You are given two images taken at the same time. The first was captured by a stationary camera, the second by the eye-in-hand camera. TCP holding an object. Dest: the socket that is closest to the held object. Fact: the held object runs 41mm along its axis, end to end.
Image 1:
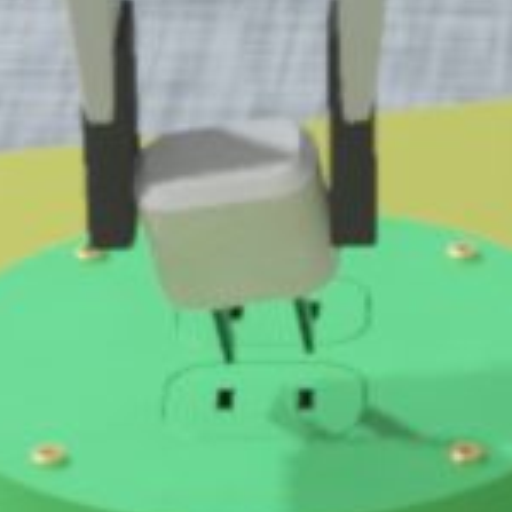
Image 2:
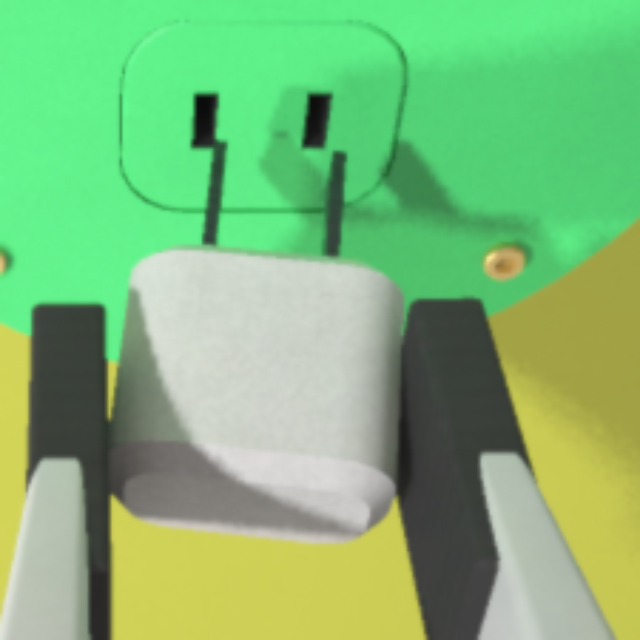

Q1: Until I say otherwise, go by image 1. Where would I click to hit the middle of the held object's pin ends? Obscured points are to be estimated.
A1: [270, 347]
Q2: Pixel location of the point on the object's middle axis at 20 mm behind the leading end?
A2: [247, 256]
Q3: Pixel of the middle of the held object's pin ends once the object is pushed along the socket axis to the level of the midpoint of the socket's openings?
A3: [271, 397]
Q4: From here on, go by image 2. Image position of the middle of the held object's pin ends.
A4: [277, 161]
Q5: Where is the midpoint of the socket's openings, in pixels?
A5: [260, 121]
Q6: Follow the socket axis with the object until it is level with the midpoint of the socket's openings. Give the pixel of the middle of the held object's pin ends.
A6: [270, 115]
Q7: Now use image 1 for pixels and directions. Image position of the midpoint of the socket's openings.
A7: [265, 399]
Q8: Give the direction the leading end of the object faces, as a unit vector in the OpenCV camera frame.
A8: [0.11, 0.70, 0.70]
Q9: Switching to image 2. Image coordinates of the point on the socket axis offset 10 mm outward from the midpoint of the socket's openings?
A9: [269, 173]
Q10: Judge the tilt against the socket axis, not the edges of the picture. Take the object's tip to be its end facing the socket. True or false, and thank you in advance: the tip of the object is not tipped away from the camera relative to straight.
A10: True
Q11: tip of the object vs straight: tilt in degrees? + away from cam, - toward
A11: -16°
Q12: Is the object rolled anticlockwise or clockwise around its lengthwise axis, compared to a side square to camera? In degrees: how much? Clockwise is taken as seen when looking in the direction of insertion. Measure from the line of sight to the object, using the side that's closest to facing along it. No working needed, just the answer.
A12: clockwise, 1 deg
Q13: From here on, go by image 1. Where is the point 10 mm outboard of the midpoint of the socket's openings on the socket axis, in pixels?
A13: [263, 343]
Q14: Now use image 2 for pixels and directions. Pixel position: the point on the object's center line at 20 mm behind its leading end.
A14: [263, 318]
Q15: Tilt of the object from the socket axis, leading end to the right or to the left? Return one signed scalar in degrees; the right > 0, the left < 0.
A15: +12
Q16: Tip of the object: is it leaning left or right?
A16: Right.
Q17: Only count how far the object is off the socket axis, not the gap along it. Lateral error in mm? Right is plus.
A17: 1.2 mm
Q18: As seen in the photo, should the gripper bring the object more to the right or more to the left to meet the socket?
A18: It should bring it more to the left.
